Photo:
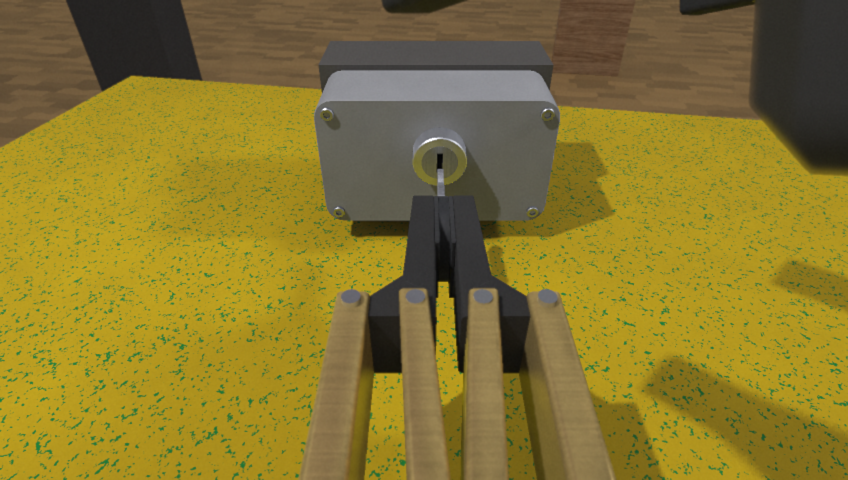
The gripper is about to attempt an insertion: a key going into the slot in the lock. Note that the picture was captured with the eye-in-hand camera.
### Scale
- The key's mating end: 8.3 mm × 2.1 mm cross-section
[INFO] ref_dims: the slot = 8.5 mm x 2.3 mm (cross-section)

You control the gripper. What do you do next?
It's lined up and straight, so slide it straight in.
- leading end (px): (440, 173)
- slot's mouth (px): (439, 163)
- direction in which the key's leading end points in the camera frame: [0.00, -0.61, 0.79]
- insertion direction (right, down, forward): [0.00, -0.61, 0.79]
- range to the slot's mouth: 20.0 cm
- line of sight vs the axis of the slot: 29°
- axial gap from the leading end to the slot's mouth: 8 mm
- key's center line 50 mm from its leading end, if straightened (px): (444, 257)
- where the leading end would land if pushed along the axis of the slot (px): (439, 162)
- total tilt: 0°
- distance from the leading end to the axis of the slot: 0 mm
